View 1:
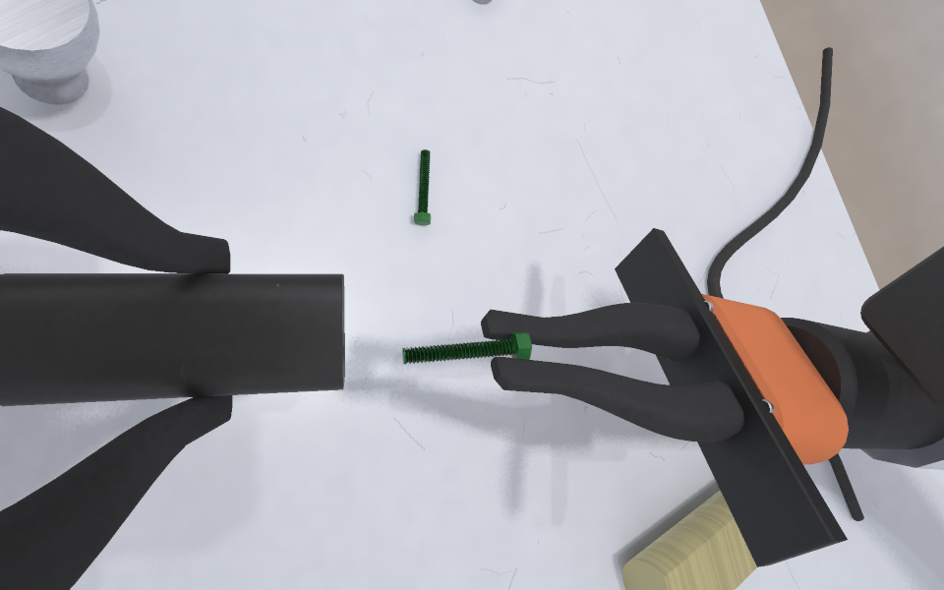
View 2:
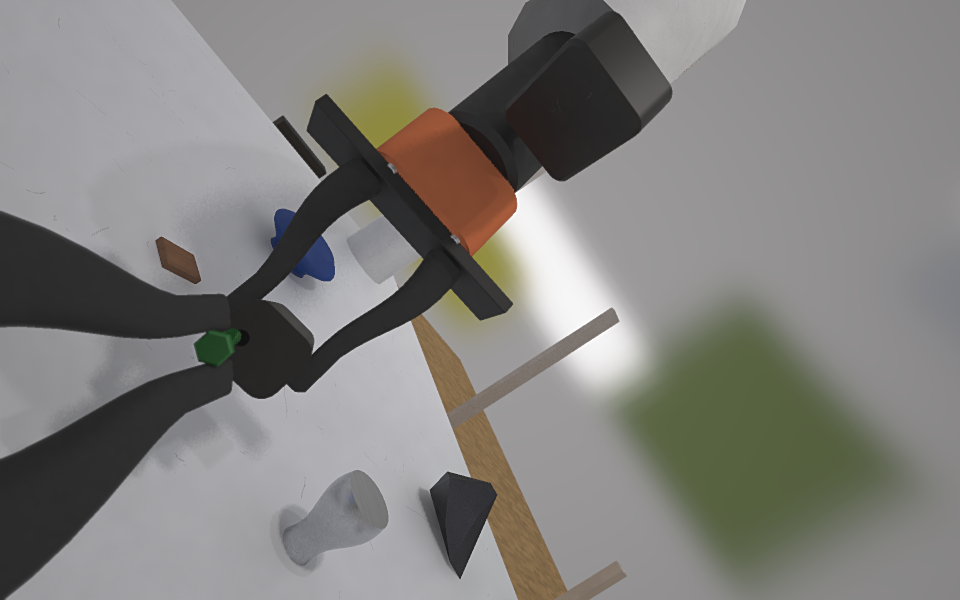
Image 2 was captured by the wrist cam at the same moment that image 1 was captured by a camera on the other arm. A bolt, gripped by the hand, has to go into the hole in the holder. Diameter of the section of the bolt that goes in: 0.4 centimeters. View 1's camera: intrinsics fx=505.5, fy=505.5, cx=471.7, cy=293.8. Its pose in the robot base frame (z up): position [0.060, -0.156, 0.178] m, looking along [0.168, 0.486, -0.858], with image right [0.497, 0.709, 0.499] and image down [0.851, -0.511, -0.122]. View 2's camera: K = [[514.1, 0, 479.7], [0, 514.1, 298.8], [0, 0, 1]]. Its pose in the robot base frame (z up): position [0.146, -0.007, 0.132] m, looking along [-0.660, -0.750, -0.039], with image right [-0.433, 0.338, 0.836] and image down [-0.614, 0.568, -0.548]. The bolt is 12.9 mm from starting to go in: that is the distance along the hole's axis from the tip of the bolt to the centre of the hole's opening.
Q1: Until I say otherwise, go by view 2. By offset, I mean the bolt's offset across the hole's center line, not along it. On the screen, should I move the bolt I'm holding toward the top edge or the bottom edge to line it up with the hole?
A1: bottom
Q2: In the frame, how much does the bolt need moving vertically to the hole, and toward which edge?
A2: 1.1 mm, toward the bottom edge
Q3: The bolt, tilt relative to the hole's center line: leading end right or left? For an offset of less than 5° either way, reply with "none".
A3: none
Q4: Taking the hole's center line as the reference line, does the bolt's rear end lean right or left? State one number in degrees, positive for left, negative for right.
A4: -2
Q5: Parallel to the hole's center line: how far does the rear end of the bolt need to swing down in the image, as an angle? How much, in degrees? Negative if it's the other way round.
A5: -2
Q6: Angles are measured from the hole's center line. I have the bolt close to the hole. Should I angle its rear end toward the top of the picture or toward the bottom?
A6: Top
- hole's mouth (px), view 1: (344, 353)
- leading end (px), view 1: (403, 356)
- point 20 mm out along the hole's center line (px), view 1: (433, 351)
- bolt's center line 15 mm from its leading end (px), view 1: (467, 350)
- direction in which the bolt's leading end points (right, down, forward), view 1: [-0.97, 0.06, -0.22]
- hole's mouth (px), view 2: (240, 338)
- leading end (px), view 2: (232, 336)
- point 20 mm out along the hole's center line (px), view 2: (227, 342)
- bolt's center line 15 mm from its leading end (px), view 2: (223, 341)
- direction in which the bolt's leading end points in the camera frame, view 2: [-0.33, -0.01, 0.95]
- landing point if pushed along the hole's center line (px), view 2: (240, 333)
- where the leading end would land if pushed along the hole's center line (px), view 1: (344, 358)
